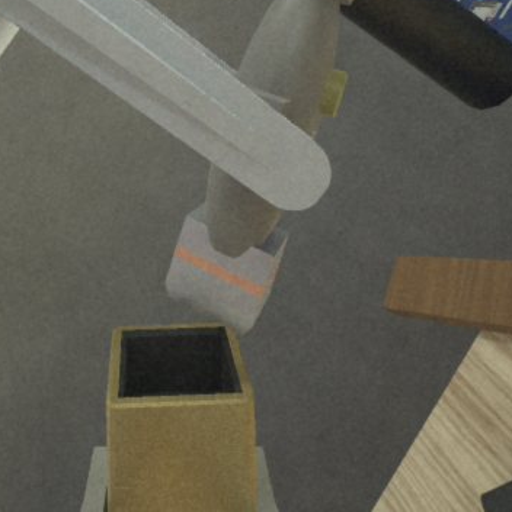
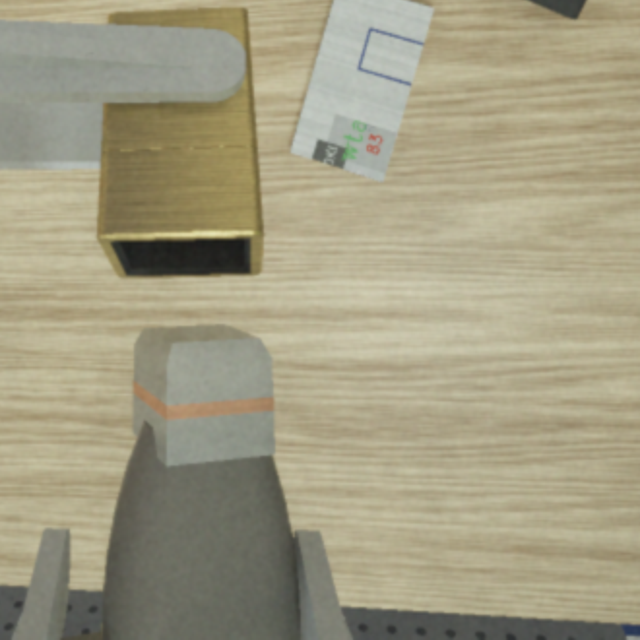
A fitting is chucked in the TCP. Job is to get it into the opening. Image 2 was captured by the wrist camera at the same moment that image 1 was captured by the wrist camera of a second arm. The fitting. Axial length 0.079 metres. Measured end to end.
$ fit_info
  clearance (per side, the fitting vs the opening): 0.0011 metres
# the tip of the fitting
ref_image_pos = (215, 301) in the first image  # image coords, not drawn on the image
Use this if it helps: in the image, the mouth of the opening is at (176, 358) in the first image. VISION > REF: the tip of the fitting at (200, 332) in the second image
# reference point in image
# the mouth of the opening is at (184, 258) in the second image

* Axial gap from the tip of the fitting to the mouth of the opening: 9 mm
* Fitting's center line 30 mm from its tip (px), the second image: (202, 579)
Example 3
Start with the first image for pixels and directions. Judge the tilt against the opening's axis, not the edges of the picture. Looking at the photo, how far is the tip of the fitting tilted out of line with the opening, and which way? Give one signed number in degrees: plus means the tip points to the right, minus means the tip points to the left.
-19°
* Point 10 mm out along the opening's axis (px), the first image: (175, 299)
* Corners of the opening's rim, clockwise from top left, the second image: (116, 242), (245, 239), (245, 272), (131, 275)
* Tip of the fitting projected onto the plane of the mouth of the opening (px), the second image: (198, 270)
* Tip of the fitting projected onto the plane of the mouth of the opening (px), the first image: (216, 351)
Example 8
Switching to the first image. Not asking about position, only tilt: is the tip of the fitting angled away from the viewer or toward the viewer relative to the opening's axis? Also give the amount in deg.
0 deg
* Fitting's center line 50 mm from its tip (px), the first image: (302, 28)
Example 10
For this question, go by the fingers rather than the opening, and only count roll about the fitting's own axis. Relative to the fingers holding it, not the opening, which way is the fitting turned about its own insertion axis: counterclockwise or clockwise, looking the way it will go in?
Clockwise
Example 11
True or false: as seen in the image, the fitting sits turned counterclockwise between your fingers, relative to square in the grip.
False
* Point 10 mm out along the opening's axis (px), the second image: (185, 334)
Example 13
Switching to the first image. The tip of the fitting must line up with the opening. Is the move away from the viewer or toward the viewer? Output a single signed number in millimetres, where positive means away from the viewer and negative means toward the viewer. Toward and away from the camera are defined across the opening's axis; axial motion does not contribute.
-2
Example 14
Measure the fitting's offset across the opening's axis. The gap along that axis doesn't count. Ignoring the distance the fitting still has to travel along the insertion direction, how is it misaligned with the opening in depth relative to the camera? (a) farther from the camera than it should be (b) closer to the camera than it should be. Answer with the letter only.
a
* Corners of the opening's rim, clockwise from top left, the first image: (126, 332), (220, 329), (236, 389), (123, 394)
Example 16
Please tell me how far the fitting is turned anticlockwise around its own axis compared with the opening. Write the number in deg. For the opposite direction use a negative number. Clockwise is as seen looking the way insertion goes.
-24
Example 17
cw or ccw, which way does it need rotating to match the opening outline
ccw
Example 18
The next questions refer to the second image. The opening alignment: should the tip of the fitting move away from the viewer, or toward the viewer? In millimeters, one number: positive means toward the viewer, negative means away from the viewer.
7
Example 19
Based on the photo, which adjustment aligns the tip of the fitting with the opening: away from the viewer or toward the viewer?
Toward
